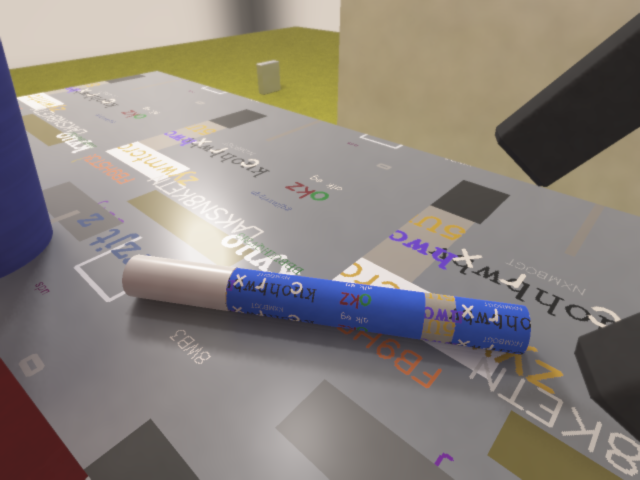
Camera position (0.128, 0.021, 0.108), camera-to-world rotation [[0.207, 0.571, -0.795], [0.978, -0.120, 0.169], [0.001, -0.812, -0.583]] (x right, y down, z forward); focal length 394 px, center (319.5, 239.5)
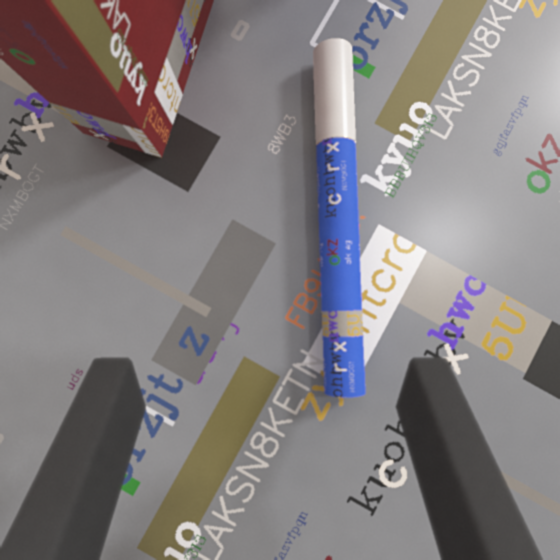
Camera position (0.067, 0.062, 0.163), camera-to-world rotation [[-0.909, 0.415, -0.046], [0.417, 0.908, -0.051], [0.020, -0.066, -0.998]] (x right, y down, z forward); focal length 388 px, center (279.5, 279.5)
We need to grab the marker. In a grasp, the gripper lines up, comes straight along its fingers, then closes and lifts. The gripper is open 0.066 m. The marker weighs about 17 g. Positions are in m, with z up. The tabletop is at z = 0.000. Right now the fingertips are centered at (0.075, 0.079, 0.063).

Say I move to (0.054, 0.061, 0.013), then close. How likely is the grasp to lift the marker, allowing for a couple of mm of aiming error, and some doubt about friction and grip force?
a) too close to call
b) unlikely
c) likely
a
